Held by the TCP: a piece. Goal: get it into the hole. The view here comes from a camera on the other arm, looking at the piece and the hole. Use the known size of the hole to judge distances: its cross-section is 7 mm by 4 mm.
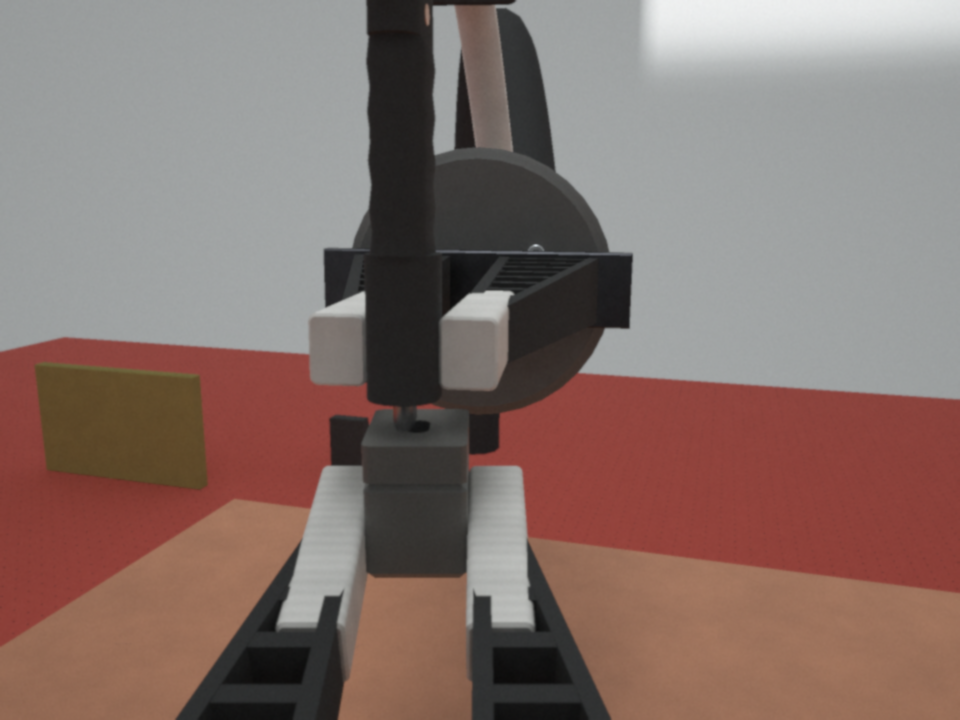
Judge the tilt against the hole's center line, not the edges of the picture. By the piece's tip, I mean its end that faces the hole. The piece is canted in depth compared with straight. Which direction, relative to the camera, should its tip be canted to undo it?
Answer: Away from the camera

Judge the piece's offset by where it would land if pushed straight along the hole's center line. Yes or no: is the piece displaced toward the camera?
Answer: Yes

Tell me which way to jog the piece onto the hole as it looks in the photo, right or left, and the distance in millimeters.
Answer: Right, 2.2 millimeters
